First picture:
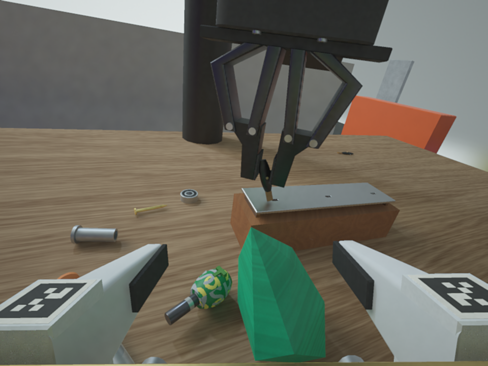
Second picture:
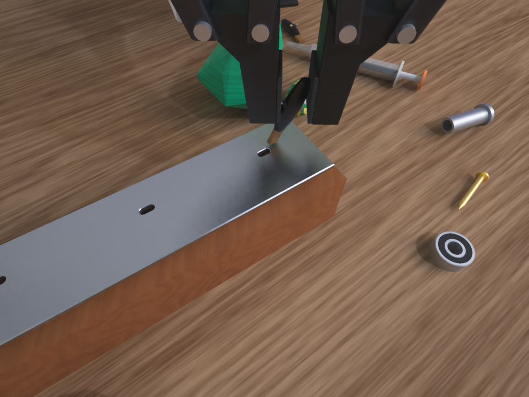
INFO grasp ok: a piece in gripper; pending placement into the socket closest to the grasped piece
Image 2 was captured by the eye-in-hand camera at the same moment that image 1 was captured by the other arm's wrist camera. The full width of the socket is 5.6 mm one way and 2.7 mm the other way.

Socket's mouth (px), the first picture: [274, 199]
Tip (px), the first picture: [269, 200]
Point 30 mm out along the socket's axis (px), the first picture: [282, 163]
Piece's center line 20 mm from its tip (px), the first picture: [265, 175]
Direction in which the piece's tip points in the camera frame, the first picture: [0.20, 0.91, 0.35]
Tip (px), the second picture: [271, 141]
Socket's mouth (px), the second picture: [263, 152]
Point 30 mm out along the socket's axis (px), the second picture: [263, 90]
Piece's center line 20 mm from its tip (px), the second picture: [291, 105]
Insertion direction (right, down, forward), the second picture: [0.00, 0.55, 0.83]
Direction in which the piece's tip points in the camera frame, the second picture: [-0.34, 0.50, 0.80]
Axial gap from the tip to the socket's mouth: 1 mm
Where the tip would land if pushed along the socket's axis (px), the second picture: [271, 143]
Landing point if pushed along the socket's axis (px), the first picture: [269, 201]

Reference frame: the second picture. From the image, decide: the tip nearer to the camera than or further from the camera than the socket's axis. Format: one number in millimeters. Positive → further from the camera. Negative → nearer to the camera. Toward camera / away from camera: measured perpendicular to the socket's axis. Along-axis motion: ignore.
+5

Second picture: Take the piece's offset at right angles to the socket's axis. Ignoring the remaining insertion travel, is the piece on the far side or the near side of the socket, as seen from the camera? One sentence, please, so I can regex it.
It is on the far side.

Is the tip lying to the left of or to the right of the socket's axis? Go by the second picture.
Right

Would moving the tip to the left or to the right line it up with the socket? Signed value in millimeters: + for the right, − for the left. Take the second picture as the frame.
-3

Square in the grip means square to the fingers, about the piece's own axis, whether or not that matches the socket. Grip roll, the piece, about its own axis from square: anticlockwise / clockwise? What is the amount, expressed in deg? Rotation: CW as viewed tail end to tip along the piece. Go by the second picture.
32° anticlockwise

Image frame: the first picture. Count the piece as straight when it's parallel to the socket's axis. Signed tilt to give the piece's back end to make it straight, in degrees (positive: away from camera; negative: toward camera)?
-2°

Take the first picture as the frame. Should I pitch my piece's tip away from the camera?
Yes.

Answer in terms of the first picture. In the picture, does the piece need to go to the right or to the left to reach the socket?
It needs to go to the right.
